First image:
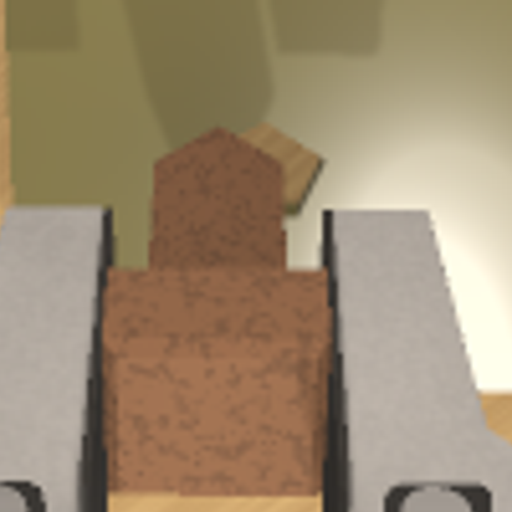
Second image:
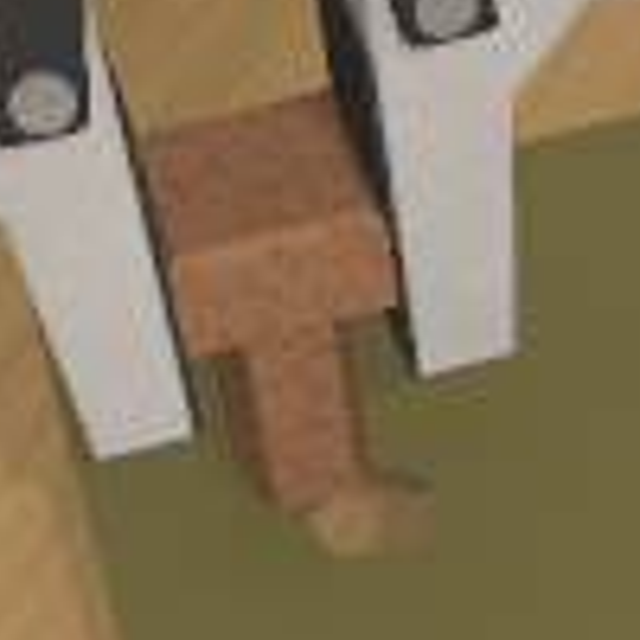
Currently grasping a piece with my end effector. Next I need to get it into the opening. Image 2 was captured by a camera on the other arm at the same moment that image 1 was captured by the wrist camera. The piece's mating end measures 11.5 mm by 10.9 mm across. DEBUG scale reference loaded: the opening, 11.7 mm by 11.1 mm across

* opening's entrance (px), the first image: [262, 174]
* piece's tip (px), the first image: [218, 178]
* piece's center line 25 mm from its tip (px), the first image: [216, 383]
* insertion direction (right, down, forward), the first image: [-0.01, -0.56, 0.83]
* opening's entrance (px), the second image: [367, 509]
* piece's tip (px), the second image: [306, 462]
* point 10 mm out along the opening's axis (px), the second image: [351, 421]
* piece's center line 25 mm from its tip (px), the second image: [259, 222]
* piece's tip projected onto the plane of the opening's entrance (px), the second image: [313, 498]
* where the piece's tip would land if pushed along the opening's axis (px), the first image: [218, 149]
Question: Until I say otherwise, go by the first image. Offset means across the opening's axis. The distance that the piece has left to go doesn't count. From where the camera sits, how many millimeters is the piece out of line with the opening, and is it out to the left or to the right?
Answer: 4.0 mm, to the left
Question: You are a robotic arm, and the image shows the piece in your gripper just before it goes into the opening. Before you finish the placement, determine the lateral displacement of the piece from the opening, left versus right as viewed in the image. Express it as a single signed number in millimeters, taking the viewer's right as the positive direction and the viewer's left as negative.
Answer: -4.0 mm
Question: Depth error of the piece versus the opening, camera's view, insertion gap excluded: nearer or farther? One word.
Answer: nearer
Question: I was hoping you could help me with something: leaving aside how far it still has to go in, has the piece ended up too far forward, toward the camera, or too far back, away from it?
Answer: forward
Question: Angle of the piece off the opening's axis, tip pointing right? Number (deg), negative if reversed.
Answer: 0
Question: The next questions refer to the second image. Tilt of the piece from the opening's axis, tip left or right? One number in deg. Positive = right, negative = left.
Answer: 0
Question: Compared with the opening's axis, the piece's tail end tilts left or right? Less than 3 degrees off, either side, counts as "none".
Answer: none
